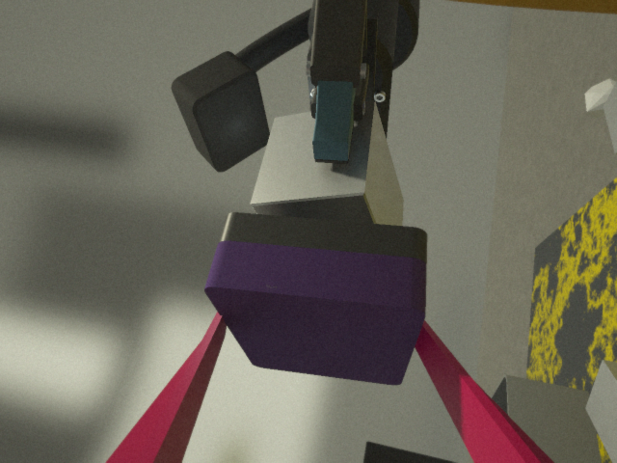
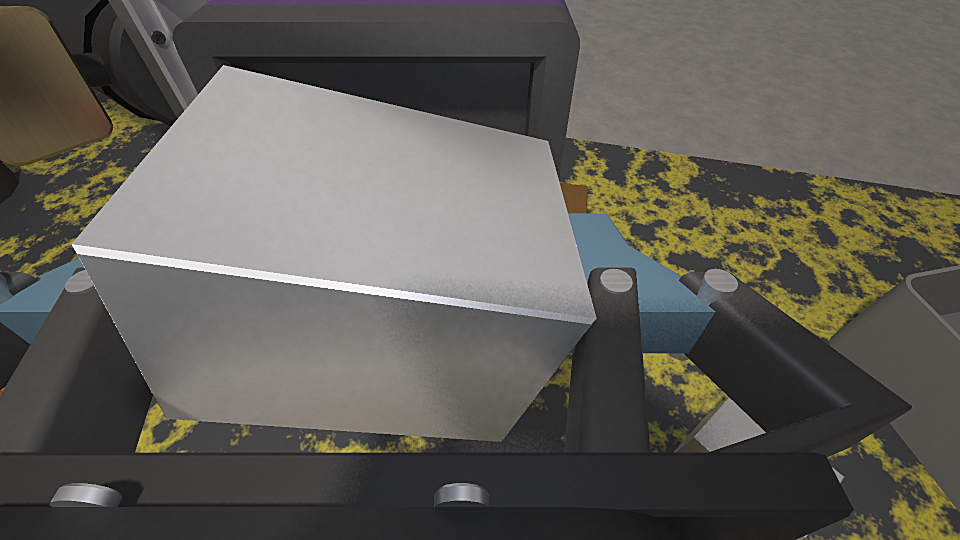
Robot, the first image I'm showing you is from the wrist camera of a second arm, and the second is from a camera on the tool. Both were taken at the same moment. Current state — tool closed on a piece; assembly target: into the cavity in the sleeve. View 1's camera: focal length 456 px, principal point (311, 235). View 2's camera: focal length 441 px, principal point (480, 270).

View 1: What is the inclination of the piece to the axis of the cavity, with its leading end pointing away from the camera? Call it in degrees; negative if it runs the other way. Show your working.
Leading end at (331, 248)
30 mm back along its center line: (340, 185)
If it were straight, that would be at (340, 184)
The difference has a component of 1.9 px farther from the camera
At about 1.53 px/mm, that's 1.9 / 1.53 = 1.2 mm
Its back end leans asin(1.2 / 30) = 2° that way, so its leading end points closer to the camera
=> -2
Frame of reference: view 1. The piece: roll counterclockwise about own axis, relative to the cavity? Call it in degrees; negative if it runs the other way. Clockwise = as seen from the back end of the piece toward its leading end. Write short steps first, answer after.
Across its leading end, its midline runs from (283, 251) to (382, 245)
Matched to the cavity, that would run from (280, 243) to (383, 253)
So it's rolled about 15° clockwise
=> -15
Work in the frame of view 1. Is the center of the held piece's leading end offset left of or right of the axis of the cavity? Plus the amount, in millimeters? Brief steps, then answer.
Leading end at (331, 248), cavity at (328, 279)
Gap along the axis ≈ 12.6 mm
Pushed straight in, it lands at (326, 279)
Its miss has a component of 2.4 px left
Scale that way ≈ 2.83 px/mm
Offset = 2.4 / 2.83 = 0.8 mm
=> Left, 0.8 mm
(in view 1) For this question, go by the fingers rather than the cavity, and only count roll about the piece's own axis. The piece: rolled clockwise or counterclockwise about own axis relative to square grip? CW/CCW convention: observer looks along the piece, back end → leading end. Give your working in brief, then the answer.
Across its leading end, its midline runs from (283, 251) to (382, 245)
Square in the fingers, that would run from (280, 243) to (383, 253)
So it's rolled about 15° clockwise
=> Clockwise
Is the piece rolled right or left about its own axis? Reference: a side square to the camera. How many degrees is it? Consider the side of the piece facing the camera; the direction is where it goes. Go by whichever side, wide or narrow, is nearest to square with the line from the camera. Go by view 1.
Left, 22 degrees
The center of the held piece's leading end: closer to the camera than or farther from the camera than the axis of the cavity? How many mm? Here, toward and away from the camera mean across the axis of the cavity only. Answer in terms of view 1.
Closer, 0.2 mm
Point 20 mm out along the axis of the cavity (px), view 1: (335, 232)
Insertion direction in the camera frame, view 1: [-0.15, 0.85, -0.51]
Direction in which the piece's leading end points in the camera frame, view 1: [-0.15, 0.82, -0.55]
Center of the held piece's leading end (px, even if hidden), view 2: (386, 191)
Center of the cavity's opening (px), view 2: (396, 160)
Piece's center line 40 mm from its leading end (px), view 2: (358, 355)
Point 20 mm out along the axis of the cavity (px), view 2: (383, 217)
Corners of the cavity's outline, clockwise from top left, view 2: (226, 67), (535, 67), (520, 229), (293, 229)
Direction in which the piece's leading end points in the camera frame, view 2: [-0.04, -0.73, 0.68]
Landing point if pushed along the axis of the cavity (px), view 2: (394, 157)
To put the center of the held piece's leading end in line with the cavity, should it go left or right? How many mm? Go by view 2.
Right, 0.6 mm
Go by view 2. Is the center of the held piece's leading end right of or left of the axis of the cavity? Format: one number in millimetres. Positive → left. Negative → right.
0.6
